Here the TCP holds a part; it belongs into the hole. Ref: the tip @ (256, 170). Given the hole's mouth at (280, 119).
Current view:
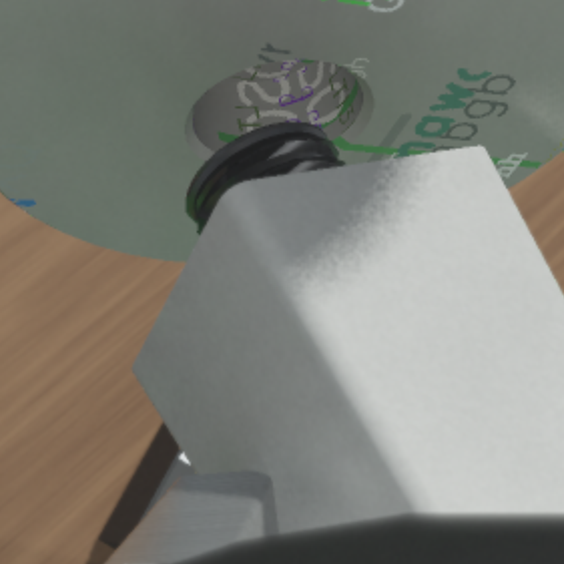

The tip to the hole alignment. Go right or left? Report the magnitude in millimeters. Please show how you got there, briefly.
Tip at (256, 170), hole at (280, 119)
Gap along the axis ≈ 7.6 mm
Pushed straight in, it lands at (241, 107)
Its miss has a component of 35.2 px left
Scale that way ≈ 10.0 px/mm
Offset = 35.2 / 10.0 = 3.5 mm
Final answer: right, 3.5 mm

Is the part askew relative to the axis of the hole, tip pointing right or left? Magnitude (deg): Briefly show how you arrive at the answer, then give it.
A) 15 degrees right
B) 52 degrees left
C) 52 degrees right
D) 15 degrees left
Tip at (256, 170)
30 mm back along its center line: (400, 420)
If it were straight, that would be at (319, 443)
The difference has a component of 84.5 px right
At about 10.97 px/mm, that's 84.5 / 10.97 = 7.7 mm
Its rear end leans asin(7.7 / 30) = 15° that way, so its tip points left
Final answer: D

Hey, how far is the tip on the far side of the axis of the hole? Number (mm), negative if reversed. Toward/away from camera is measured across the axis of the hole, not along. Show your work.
Tip at (256, 170), hole at (280, 119)
Gap along the axis ≈ 7.6 mm
Pushed straight in, it lands at (241, 107)
Its miss has a component of 19.7 px to the near side
Scale that way ≈ 5.74 px/mm
Offset = 19.7 / 5.74 = 3.4 mm
Final answer: -3.4

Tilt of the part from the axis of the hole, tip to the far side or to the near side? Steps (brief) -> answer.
If it were straight, the part would be seen about 57° from end-on
It's seen about 61° from end-on
Its rear end leans 61 - 57 = 4° to the far side, so its tip points to the near side
Final answer: near side
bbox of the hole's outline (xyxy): [194, 65, 365, 168]
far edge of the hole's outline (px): (290, 165)
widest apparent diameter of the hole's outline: 173 px
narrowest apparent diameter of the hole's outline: 98 px
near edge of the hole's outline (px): (269, 68)
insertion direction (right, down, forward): [-0.26, -0.88, 0.40]
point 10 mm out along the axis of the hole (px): (300, 201)
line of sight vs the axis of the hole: 56 degrees
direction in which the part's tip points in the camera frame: [-0.50, -0.81, 0.31]
